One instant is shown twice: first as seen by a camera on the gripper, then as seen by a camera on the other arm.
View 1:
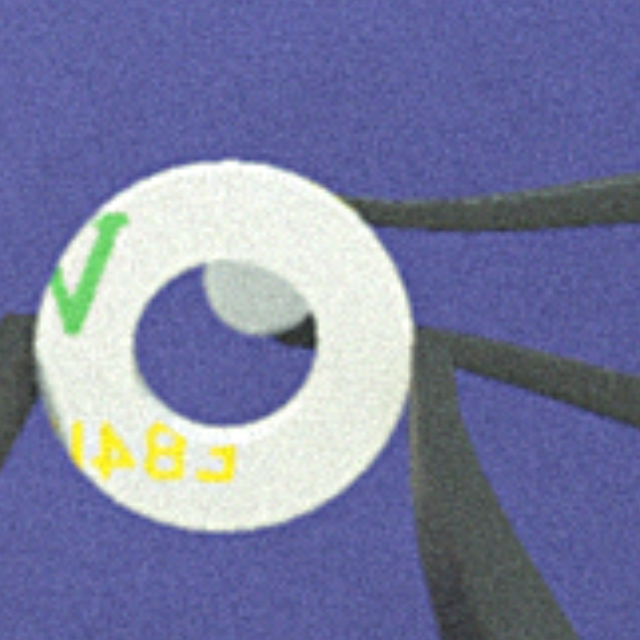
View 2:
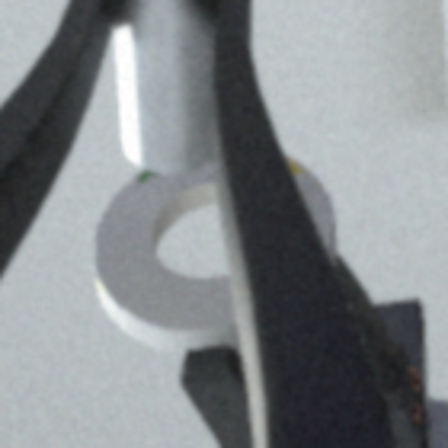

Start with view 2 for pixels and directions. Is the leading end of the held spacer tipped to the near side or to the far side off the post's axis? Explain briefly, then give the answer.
Leading end at (213, 227)
10 mm back along its center line: (221, 271)
If it were straight, that would be at (213, 265)
The difference has a component of 7.2 px to the near side
At about 5.27 px/mm, that's 7.2 / 5.27 = 1.4 mm
Its tail end leans asin(1.4 / 10) = 8° that way, so its leading end points to the far side
Answer: far side
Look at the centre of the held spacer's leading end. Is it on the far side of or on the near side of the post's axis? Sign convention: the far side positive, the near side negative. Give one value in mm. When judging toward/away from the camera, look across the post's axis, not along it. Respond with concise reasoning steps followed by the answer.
Leading end at (213, 227), post at (173, 134)
Gap along the axis ≈ 23.4 mm
Pushed straight on, it lands at (211, 127)
Its miss has a component of 5.1 px to the far side
Scale that way ≈ 5.14 px/mm
Offset = 5.1 / 5.14 = 1.0 mm
Answer: 1.0
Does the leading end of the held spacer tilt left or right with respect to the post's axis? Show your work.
Leading end at (213, 227)
10 mm back along its center line: (221, 271)
If it were straight, that would be at (213, 265)
The difference has a component of 6.8 px right
At about 5.97 px/mm, that's 6.8 / 5.97 = 1.1 mm
Its tail end leans asin(1.1 / 10) = 6° that way, so its leading end points left
Answer: left
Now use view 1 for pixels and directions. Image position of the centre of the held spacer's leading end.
(226, 340)
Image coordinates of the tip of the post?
(262, 277)
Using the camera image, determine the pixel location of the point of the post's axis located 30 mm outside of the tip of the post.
(240, 298)
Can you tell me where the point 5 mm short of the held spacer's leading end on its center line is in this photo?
(227, 352)
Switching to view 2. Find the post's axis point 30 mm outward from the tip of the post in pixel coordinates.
(180, 259)
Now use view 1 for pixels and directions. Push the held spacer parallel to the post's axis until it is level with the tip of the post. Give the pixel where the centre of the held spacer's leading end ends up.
(245, 318)
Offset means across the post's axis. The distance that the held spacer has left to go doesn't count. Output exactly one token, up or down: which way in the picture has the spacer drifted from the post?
down
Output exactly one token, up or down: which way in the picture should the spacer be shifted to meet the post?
up
